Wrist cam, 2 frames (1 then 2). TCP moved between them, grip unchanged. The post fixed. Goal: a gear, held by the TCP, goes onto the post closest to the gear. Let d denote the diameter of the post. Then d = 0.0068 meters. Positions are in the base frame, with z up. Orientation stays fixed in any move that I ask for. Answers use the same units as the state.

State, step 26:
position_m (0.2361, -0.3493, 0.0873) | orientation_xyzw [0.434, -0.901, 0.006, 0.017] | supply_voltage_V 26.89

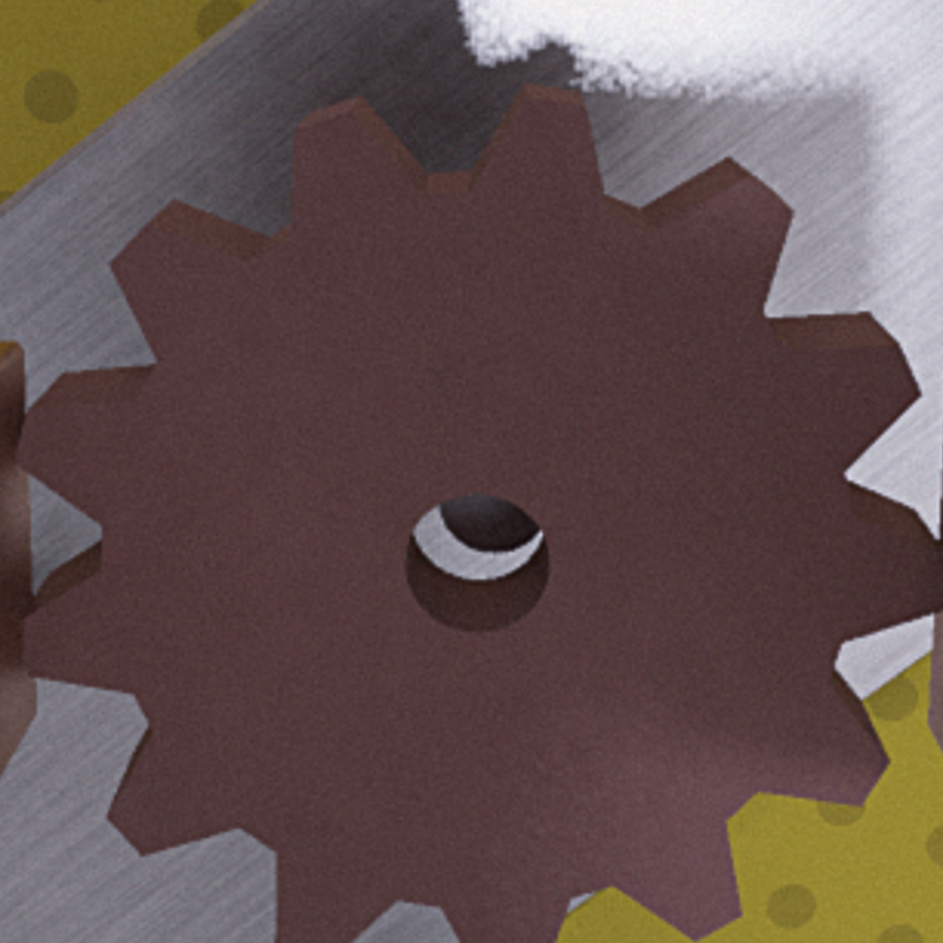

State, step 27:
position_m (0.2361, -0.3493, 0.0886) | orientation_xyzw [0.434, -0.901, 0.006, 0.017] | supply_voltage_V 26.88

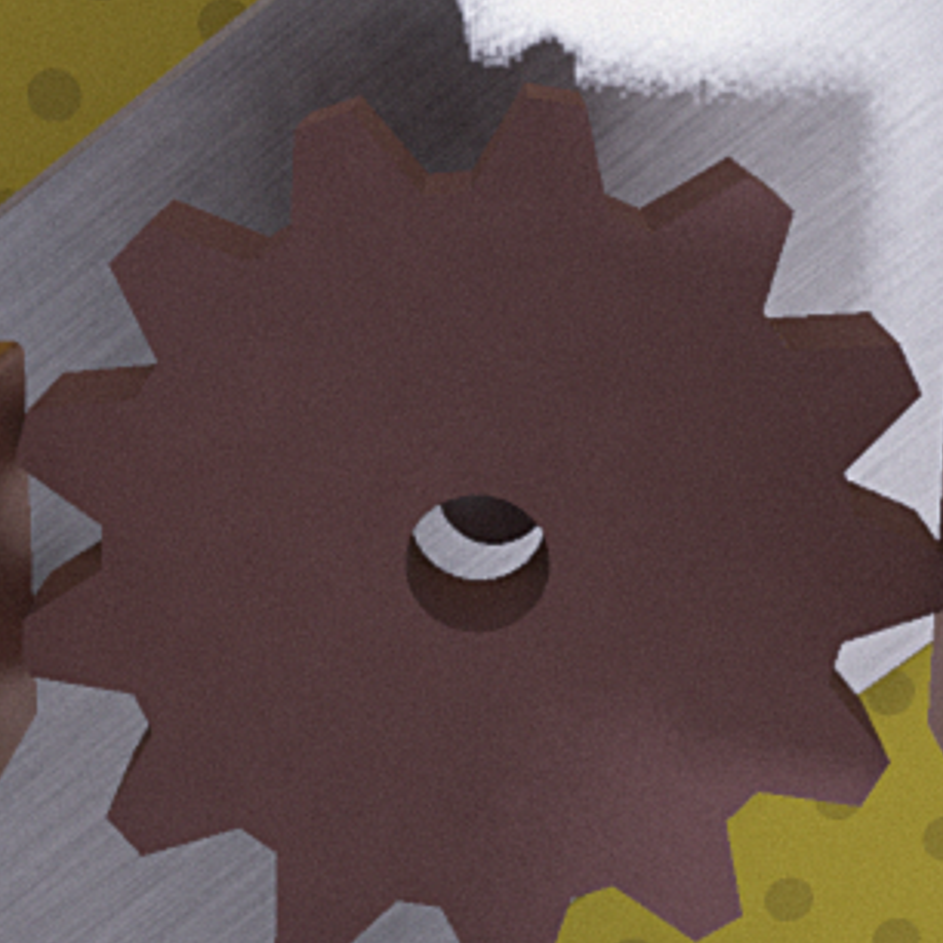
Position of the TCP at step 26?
(0.2361, -0.3493, 0.0873)

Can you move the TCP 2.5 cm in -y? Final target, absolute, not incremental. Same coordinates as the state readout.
(0.2361, -0.3743, 0.0886)
